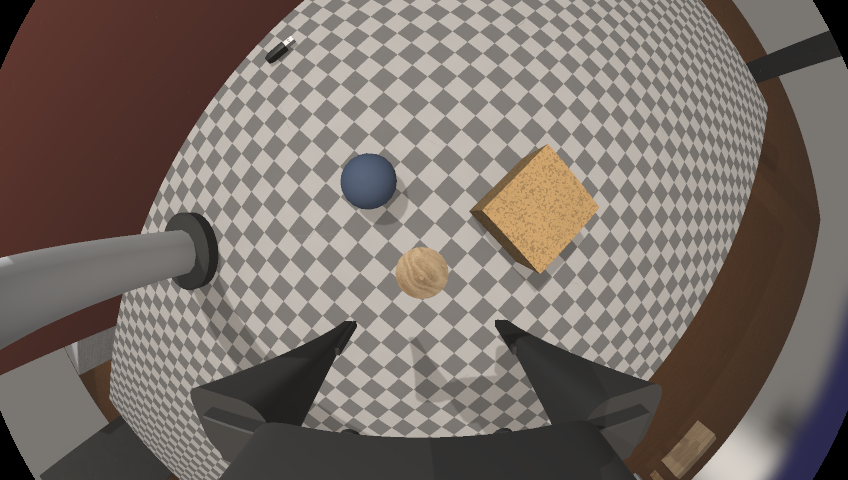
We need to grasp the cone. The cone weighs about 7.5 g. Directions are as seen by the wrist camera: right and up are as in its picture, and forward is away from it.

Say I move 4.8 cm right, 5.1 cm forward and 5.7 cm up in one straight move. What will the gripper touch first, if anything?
The box

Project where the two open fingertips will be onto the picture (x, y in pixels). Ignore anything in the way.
(435, 230) and (538, 229)

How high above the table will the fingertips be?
4.8 cm
